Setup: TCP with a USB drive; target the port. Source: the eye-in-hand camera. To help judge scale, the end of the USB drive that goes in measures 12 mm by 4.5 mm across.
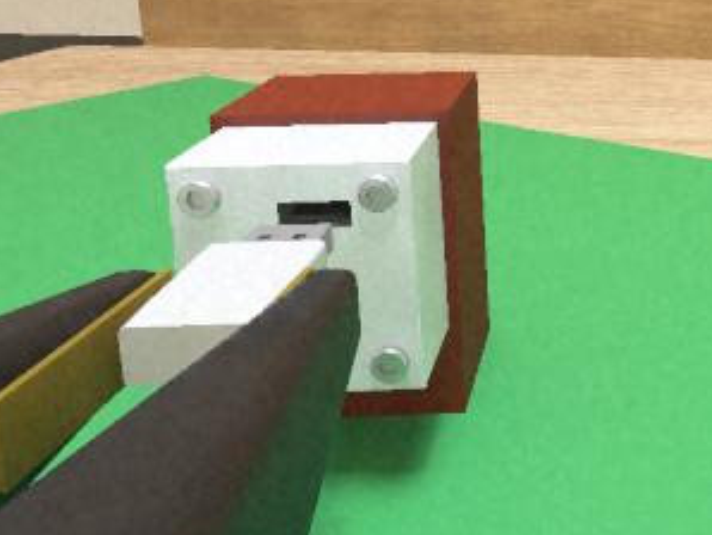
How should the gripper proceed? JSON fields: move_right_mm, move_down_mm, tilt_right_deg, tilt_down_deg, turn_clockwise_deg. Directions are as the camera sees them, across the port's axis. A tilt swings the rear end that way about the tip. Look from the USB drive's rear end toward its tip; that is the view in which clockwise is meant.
{"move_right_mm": 0.0, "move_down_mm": -0.1, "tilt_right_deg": 0, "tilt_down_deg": 0, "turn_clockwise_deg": 0}
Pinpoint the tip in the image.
(295, 237)
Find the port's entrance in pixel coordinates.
(314, 214)
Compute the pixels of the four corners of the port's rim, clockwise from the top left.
(276, 202), (350, 200), (352, 227), (279, 229)
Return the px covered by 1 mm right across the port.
6.0
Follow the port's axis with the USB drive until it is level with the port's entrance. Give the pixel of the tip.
(314, 215)
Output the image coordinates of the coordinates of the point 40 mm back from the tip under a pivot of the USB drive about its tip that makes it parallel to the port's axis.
(193, 352)
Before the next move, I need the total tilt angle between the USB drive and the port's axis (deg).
0°
